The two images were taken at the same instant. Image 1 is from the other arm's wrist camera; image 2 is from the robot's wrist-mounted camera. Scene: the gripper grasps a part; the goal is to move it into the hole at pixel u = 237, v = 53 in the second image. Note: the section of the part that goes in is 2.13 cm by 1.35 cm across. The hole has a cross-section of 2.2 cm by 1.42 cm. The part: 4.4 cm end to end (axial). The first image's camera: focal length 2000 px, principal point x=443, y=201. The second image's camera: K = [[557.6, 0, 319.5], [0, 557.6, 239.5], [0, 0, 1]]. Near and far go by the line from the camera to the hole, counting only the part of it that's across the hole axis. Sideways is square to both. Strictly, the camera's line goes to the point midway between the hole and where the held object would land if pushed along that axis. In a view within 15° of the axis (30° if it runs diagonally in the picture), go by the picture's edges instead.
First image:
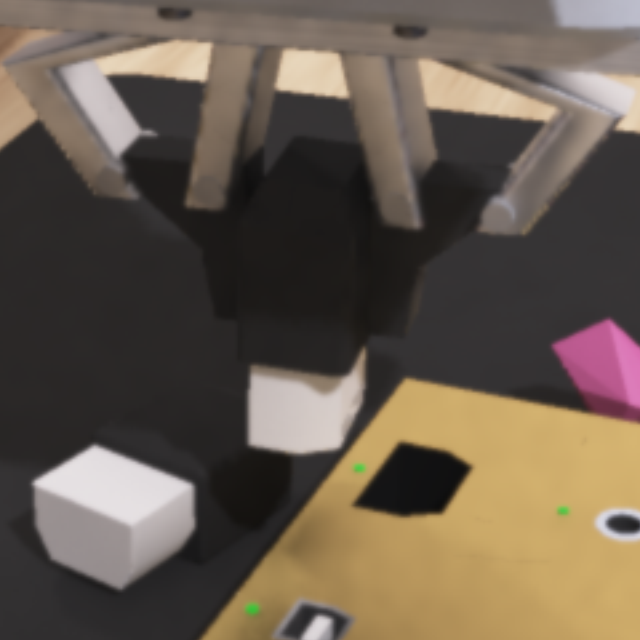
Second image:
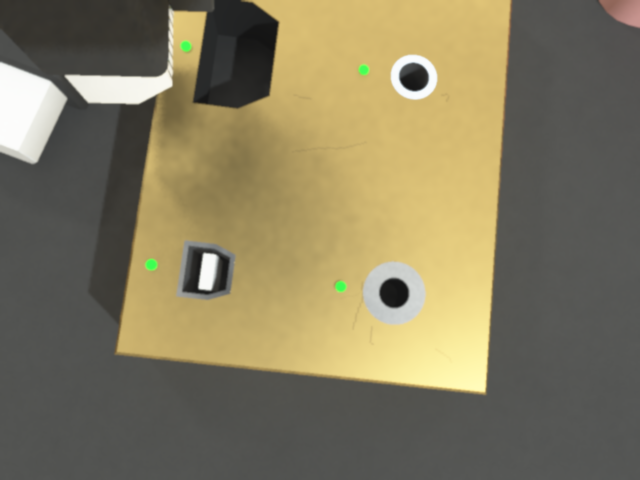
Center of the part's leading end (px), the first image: x=309, y=418
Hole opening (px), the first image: x=417, y=481
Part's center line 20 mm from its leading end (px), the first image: x=313, y=306
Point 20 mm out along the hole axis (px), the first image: x=420, y=370
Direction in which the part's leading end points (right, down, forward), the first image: [-0.06, 0.90, 0.43]
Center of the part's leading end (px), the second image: x=132, y=42
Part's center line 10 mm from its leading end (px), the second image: x=116, y=12
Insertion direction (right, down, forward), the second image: [-0.06, 0.14, 0.99]
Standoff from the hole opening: 11 mm
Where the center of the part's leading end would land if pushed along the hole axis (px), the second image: x=148, y=72
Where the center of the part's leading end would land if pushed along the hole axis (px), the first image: x=309, y=479
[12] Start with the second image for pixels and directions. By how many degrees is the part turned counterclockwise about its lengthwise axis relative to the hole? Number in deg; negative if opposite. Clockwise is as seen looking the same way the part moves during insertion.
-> 7
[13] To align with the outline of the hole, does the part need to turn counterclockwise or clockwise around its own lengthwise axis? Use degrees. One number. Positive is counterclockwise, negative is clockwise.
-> -7
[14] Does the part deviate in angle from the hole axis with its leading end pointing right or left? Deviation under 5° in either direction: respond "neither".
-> neither
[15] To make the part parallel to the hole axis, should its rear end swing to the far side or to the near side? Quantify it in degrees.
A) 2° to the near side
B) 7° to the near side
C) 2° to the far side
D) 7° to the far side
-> C
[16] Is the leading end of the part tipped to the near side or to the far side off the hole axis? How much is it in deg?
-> 2° to the far side
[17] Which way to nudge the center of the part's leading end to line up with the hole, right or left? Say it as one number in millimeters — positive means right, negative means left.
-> 17
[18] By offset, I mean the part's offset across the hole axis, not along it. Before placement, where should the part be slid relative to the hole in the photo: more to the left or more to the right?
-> It should be slid more to the right.
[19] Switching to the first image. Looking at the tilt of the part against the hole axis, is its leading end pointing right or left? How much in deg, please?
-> 1° left
